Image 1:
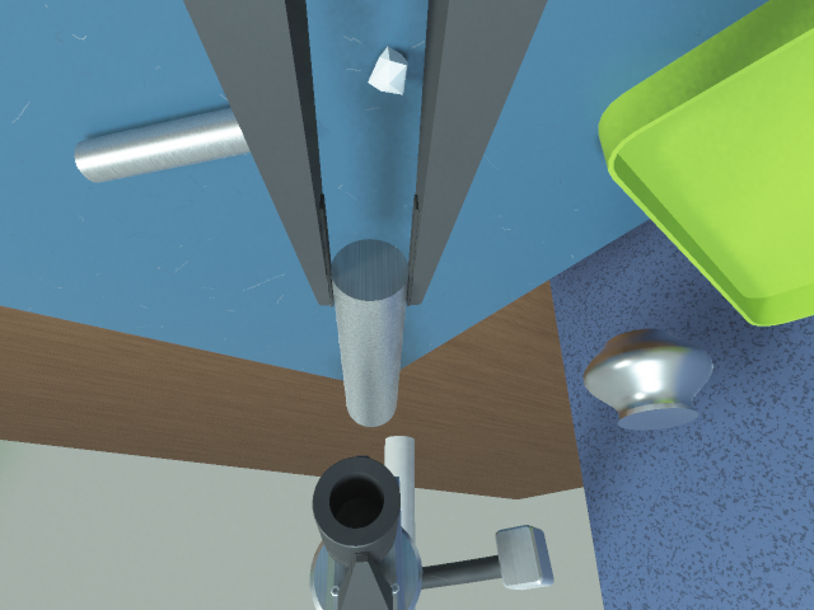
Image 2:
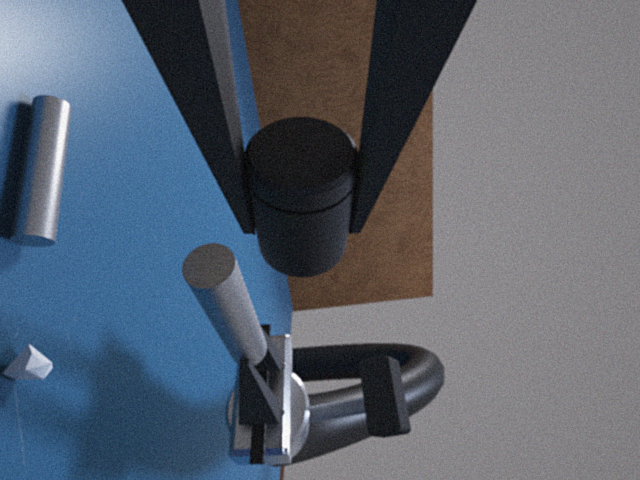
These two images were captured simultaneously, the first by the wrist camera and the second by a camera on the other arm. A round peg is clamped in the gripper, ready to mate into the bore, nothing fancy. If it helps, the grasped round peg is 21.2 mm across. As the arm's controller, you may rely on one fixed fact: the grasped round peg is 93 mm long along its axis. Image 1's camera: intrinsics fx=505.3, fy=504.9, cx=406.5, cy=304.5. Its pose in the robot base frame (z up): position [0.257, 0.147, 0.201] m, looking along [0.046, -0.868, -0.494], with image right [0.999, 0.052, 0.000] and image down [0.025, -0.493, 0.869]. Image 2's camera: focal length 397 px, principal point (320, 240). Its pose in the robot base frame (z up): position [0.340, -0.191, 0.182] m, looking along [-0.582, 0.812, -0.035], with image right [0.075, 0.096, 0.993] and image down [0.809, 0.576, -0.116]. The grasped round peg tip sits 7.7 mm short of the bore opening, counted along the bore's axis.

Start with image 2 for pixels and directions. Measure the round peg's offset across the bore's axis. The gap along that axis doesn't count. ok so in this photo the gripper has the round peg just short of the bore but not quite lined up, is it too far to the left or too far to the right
too far to the left
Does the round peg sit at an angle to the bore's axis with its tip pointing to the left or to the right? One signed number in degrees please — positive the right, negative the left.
-3
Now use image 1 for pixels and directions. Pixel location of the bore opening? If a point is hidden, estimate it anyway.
(356, 499)
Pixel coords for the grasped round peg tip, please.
(371, 402)
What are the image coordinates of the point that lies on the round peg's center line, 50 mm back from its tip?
(371, 345)
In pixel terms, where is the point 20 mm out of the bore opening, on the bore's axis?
(355, 483)
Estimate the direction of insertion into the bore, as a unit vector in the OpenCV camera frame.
[-0.05, 0.60, 0.80]
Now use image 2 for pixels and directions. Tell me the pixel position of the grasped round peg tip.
(208, 264)
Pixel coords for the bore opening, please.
(302, 240)
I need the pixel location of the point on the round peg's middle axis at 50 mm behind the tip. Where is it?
(234, 318)
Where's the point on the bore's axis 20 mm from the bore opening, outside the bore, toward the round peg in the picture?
(302, 267)
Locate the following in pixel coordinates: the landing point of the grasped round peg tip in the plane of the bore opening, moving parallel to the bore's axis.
(204, 254)
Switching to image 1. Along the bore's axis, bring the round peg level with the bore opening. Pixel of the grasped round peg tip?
(371, 410)
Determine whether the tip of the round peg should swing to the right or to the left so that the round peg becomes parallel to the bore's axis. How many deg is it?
0 degrees
